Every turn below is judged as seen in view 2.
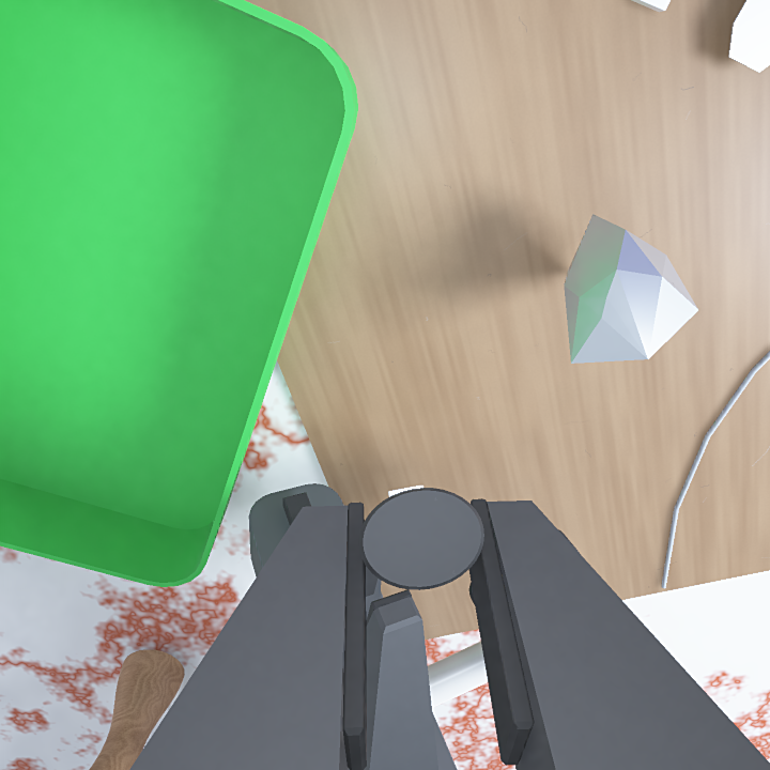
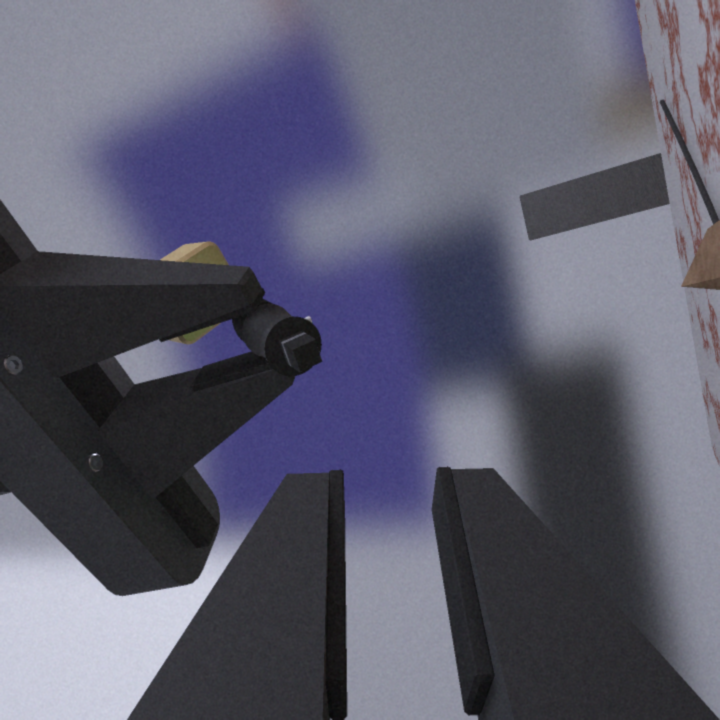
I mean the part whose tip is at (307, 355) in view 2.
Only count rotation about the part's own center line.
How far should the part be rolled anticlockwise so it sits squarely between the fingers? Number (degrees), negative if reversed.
8.4

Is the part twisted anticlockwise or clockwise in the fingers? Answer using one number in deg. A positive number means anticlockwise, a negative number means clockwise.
-8.4

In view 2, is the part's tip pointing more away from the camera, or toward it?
Toward

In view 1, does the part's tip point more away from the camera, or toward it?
Away
